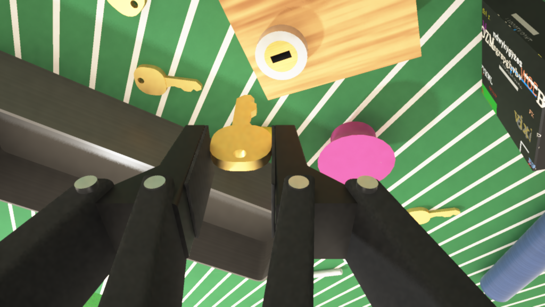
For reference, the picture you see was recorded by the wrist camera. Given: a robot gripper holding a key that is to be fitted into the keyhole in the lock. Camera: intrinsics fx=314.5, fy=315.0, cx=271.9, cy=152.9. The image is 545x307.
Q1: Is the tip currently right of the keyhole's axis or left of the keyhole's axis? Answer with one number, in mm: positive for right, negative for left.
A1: -9.3
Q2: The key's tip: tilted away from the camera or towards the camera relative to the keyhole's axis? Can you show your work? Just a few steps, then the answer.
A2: If it were straight, the key would be seen about 36° from end-on
It's seen about 30° from end-on
Its tail end leans 36 - 30 = 6° towards the camera, so its tip points away from the camera
Answer: Away
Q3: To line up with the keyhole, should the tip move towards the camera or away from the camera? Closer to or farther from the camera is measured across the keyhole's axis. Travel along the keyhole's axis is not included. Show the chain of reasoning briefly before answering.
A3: Tip at (247, 97), keyhole at (280, 56)
Gap along the axis ≈ 16.8 mm
Pushed straight in, it lands at (253, 75)
Its miss has a component of 25.1 px away from the camera
Scale that way ≈ 2.1 px/mm
Offset = 25.1 / 2.1 = 12.0 mm
Answer: Towards
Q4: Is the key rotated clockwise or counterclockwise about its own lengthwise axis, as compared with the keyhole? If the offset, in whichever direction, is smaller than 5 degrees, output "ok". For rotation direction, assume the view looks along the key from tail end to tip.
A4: Clockwise
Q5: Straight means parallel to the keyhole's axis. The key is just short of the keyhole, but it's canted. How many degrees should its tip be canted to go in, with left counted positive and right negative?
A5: -5°
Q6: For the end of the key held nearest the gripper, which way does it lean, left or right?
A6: right
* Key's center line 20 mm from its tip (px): (244, 125)
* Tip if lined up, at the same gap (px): (276, 78)
